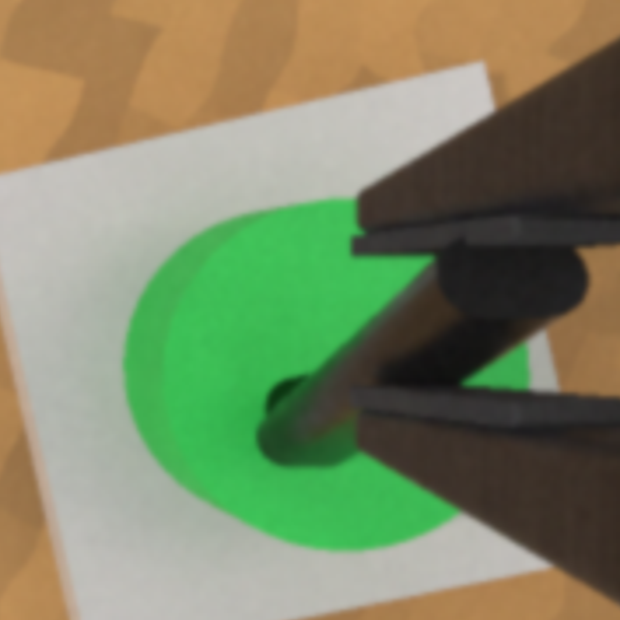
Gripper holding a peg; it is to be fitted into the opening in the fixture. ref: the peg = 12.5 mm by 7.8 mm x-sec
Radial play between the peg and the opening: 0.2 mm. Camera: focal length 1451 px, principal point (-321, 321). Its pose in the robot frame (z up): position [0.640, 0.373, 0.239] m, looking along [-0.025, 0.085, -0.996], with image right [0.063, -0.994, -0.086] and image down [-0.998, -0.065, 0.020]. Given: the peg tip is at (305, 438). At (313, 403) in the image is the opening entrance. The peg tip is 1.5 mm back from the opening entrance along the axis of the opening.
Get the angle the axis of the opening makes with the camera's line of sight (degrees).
19°
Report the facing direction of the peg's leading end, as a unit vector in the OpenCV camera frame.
[0.15, 0.28, 0.95]
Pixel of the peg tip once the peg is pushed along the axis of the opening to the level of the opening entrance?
(301, 437)
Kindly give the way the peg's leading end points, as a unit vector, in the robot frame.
[-0.30, -0.08, -0.95]
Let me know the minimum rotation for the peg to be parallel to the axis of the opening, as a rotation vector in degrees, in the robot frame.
[5, -17, 0]
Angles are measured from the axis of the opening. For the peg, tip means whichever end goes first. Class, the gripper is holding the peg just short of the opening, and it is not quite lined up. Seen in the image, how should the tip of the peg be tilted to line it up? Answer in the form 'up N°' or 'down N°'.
up 16°
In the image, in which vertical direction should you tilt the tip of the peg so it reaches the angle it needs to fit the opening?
Up
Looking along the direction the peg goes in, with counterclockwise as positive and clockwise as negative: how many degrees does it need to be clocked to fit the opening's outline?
13°
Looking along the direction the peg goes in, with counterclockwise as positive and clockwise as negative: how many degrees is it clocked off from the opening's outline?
-13°
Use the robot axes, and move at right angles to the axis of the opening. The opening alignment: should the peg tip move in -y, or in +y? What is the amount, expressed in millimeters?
-y, 1.2 mm
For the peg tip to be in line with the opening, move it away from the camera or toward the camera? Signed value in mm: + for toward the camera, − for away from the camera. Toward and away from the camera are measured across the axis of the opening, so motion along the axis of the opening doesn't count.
-0.4
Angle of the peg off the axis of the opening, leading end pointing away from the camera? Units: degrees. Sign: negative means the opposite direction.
8
